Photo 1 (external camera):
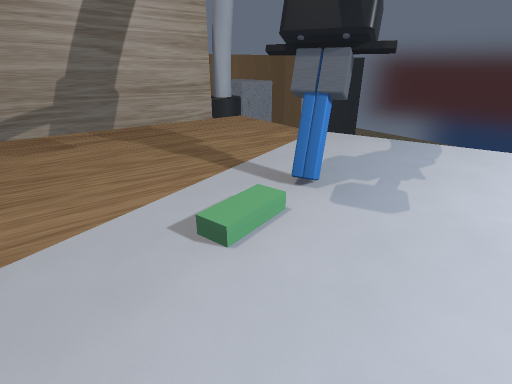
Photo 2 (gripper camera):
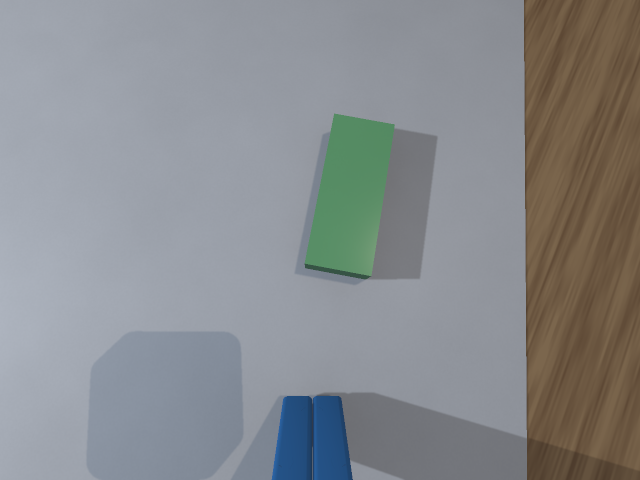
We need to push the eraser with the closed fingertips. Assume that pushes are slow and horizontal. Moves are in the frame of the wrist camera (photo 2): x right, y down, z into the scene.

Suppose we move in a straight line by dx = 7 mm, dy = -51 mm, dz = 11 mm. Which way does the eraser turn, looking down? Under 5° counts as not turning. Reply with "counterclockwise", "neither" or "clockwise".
neither
